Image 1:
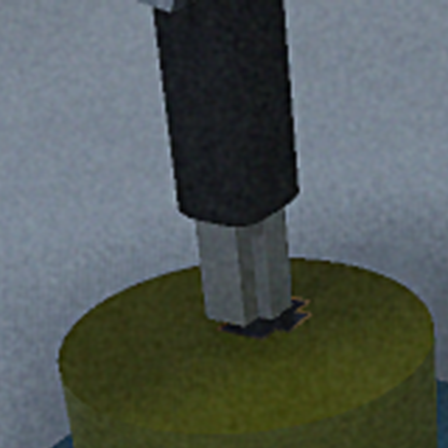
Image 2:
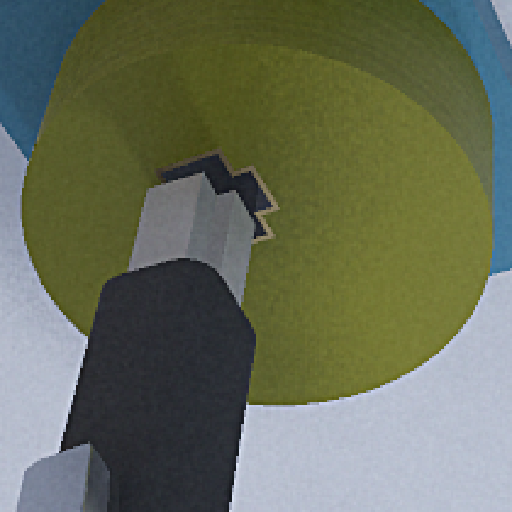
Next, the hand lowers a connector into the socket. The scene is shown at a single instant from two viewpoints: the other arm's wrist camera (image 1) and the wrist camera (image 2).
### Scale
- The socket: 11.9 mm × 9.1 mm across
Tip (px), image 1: (249, 306)
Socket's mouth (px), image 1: (263, 315)
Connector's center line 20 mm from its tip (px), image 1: (235, 167)
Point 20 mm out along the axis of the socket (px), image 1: (249, 178)
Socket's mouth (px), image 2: (215, 203)
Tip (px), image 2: (199, 219)
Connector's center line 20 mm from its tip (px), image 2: (172, 349)
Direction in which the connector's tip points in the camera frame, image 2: [0.13, -0.73, 0.67]
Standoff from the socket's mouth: 1.2 mm
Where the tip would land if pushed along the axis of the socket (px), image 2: (201, 211)
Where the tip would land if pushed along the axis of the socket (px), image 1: (250, 314)

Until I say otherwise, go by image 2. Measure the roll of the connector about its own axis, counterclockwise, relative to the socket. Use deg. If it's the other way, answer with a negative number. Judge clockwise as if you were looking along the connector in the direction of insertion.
-2

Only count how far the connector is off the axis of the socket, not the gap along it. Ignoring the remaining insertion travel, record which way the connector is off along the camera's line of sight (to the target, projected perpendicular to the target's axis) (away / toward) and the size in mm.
Away, 1.5 mm

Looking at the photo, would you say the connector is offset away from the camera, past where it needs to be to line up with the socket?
Yes

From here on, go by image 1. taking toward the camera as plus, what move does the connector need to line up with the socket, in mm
+0.8 mm

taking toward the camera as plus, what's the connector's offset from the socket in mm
-0.8 mm
